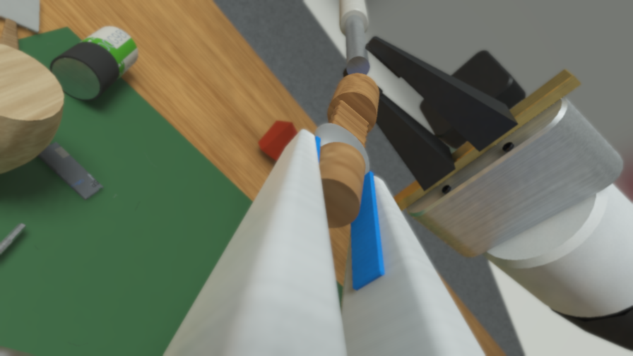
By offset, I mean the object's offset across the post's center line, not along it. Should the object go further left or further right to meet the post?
right

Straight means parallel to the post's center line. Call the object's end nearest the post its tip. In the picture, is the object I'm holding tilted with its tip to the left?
No

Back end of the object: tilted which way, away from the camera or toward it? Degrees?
Toward the camera, 8°

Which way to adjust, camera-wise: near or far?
Near.
